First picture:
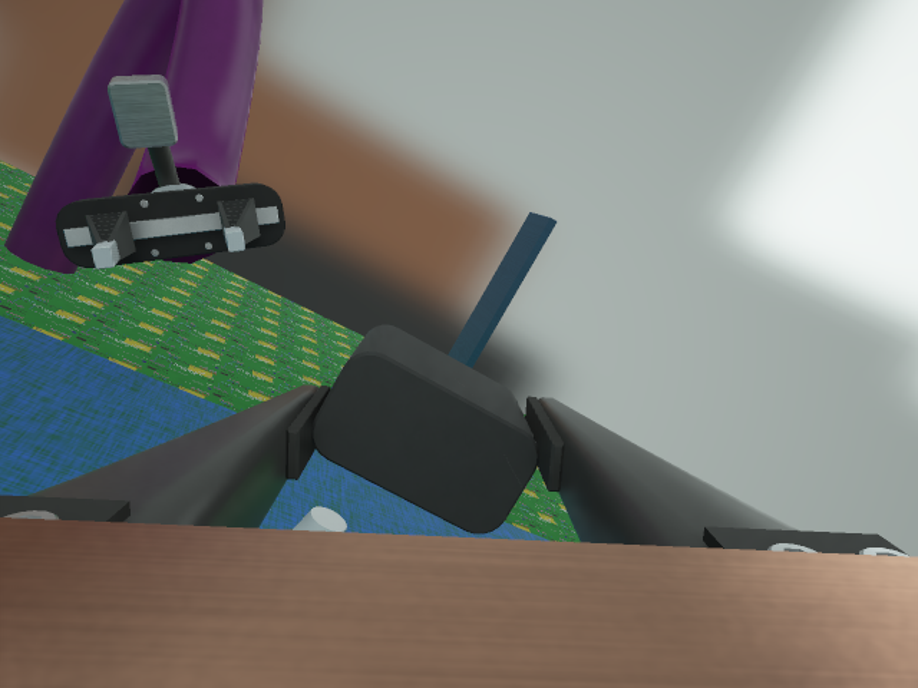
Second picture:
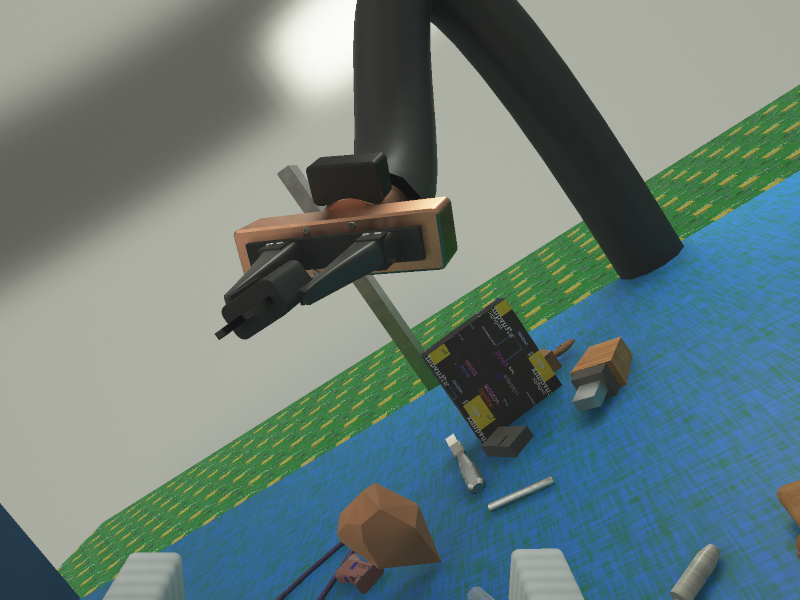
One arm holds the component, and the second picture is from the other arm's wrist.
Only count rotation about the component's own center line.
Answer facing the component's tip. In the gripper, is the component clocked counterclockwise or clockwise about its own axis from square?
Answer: Counterclockwise

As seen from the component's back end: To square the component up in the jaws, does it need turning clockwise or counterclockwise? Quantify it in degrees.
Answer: 26 degrees counterclockwise

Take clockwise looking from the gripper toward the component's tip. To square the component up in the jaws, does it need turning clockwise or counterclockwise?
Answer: Counterclockwise
